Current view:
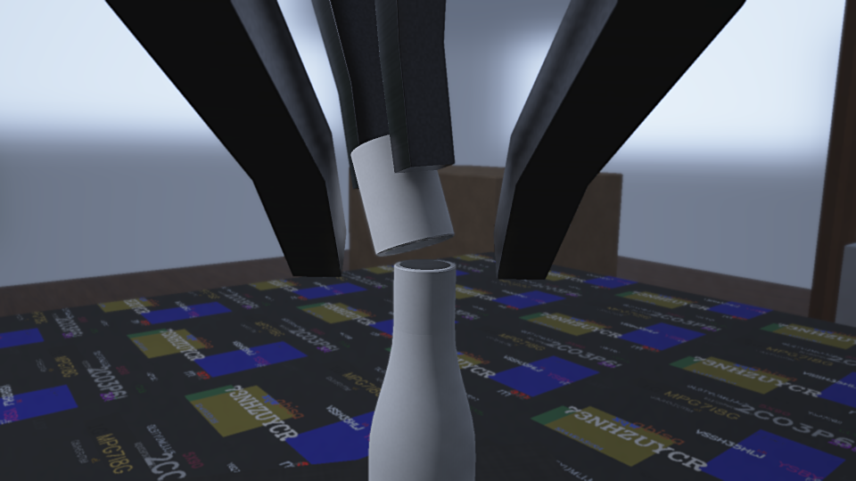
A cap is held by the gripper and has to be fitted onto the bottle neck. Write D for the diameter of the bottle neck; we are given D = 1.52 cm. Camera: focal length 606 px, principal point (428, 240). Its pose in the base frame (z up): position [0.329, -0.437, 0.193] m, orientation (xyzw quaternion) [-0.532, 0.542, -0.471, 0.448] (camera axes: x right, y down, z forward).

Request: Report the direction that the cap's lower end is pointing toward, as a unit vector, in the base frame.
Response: [-0.26, -0.26, -0.93]
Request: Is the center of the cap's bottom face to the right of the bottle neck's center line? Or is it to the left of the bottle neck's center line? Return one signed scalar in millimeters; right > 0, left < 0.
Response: -2.4
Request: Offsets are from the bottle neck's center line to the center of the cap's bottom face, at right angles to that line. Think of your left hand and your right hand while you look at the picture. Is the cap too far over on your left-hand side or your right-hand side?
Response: It's too far over on the left-hand side.
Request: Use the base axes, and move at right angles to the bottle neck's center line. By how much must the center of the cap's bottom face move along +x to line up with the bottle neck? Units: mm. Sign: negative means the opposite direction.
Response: -4.9
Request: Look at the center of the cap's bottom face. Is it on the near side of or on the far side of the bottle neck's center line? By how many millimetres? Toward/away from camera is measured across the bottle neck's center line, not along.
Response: far side, 4.8 mm
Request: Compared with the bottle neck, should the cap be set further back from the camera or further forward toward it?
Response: Further forward
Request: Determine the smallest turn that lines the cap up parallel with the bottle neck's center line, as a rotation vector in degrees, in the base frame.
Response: [15, -15, 0]
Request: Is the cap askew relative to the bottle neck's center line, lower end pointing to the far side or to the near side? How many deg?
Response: near side, 15°
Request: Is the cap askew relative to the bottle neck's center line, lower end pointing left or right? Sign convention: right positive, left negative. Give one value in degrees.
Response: +15
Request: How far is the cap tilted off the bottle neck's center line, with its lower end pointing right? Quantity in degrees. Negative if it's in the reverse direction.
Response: +15
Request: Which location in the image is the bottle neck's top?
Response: (425, 264)
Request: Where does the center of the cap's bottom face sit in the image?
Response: (415, 246)
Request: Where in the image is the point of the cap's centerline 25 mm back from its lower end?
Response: (391, 151)
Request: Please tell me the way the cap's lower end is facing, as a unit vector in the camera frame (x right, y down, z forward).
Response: [0.25, 0.96, -0.10]
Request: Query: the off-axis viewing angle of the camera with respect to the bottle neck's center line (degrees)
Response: 79°
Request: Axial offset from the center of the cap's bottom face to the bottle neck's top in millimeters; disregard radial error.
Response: 3.7 mm
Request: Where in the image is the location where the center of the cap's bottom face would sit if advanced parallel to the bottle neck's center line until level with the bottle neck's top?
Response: (415, 260)
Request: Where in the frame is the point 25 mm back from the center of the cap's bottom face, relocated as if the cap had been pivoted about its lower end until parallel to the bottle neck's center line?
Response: (417, 145)
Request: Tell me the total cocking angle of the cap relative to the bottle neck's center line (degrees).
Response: 22°
